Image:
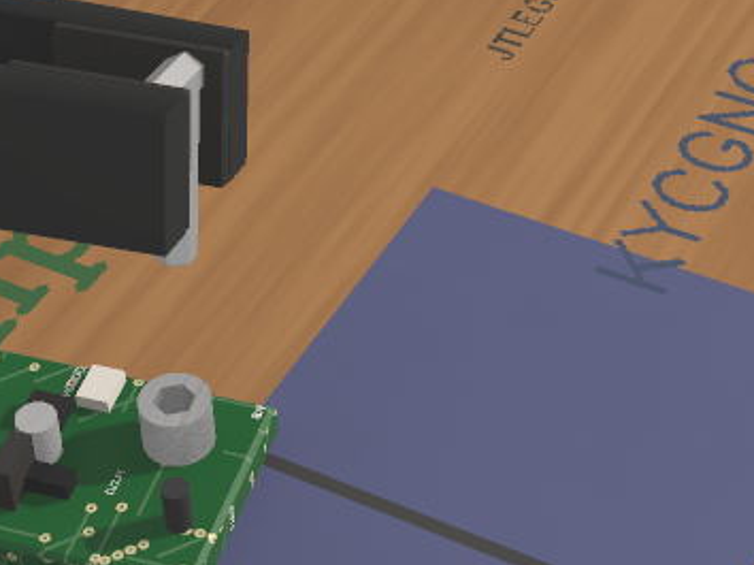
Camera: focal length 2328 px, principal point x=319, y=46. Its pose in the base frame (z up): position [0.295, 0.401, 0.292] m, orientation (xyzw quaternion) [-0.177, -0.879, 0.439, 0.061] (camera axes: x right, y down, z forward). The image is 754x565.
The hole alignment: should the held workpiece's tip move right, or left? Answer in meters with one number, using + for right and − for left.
-0.003

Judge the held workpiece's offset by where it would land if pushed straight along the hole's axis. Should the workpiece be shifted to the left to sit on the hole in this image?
Yes

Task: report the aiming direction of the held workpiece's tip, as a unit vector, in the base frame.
[0.16, 0.21, -0.96]

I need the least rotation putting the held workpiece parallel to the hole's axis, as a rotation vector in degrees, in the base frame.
[-12, 9, 0]

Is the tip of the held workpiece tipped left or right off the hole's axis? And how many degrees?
left, 6 degrees

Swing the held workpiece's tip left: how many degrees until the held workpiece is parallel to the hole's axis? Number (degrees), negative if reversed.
-6

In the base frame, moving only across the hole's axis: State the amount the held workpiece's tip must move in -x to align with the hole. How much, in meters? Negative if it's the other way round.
-0.003

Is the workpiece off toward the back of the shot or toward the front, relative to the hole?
Toward the front

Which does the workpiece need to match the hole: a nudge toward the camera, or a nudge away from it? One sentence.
It needs a nudge away from the camera.

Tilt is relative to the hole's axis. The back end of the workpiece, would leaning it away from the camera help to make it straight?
No

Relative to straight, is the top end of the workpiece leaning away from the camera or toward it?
It leans 14 degrees away from the camera.
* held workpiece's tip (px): x=175, y=258
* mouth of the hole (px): x=174, y=399
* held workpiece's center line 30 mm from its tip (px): x=176, y=80
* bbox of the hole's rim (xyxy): [153, 384, 195, 414]
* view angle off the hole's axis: 44 degrees
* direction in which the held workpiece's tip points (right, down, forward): [-0.03, 0.92, 0.39]
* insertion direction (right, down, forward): [0.05, 0.79, 0.61]

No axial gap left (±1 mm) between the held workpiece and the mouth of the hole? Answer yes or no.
no
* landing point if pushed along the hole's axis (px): x=191, y=400
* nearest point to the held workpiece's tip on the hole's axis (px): x=156, y=257
